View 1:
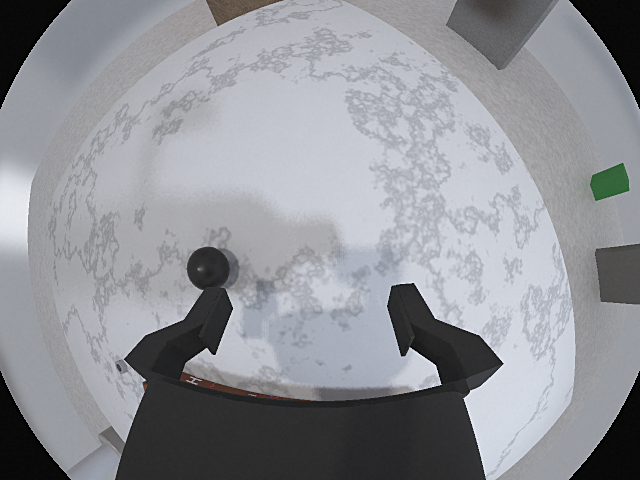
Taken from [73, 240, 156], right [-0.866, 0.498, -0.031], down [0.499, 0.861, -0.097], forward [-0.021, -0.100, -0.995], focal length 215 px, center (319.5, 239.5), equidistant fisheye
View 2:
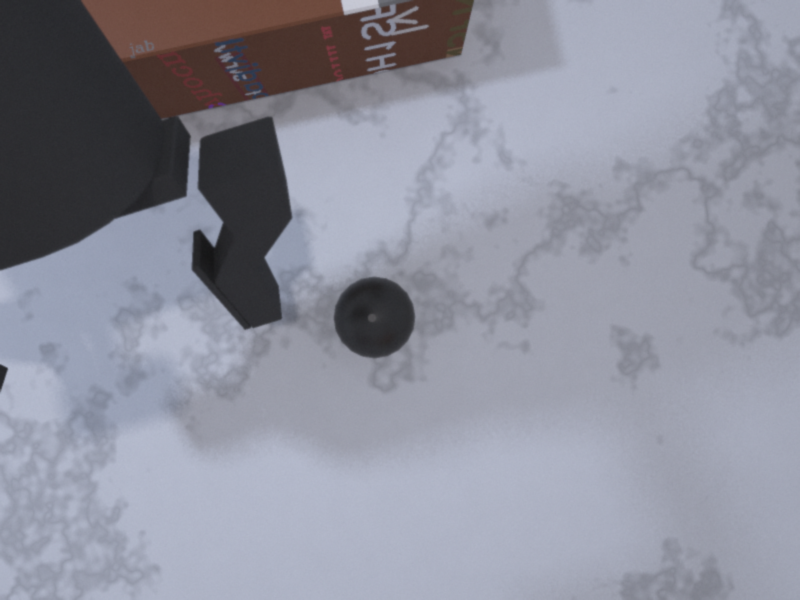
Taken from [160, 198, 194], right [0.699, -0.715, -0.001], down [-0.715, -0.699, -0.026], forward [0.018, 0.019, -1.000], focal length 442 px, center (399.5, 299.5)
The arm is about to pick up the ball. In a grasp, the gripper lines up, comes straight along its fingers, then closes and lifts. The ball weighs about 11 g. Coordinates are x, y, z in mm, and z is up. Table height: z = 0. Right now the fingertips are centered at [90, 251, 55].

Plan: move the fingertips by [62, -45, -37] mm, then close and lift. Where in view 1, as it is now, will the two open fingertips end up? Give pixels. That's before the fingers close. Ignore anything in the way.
[167, 271] and [256, 274]

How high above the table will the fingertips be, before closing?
19 mm

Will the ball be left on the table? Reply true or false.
false

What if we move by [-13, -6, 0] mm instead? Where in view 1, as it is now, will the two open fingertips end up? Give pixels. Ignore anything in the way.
[243, 276] and [404, 272]
